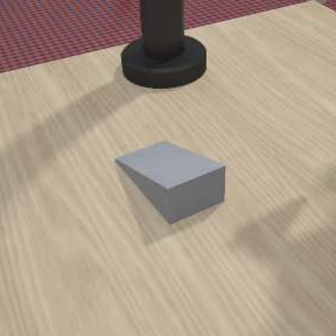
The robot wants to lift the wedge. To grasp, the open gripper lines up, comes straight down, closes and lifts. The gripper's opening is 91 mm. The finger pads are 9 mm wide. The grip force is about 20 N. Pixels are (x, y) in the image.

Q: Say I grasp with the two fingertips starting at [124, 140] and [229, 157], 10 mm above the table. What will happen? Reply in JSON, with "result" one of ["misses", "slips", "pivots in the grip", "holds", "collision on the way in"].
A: {"result": "slips"}
